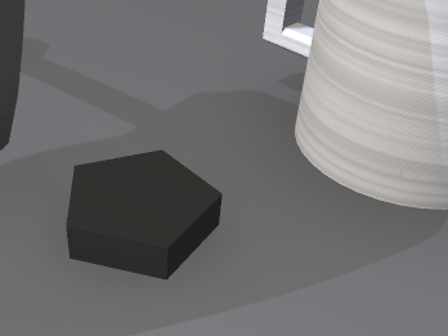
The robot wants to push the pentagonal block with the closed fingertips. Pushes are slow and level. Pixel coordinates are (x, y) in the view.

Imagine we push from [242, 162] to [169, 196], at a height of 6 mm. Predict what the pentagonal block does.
It slides along with almost no turn.
